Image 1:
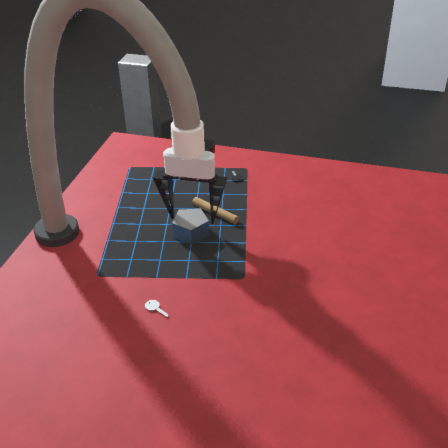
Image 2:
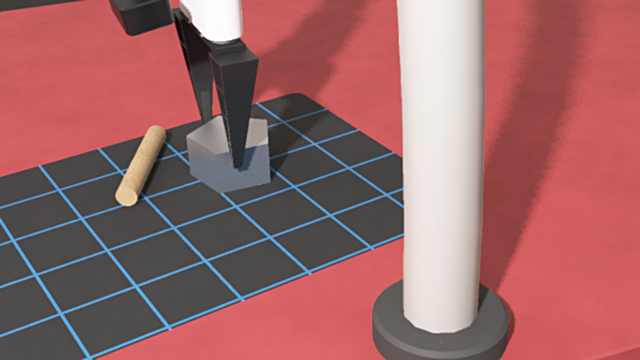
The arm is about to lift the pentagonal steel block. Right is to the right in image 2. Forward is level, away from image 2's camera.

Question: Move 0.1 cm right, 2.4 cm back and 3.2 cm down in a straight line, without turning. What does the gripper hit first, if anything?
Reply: The pentagonal steel block
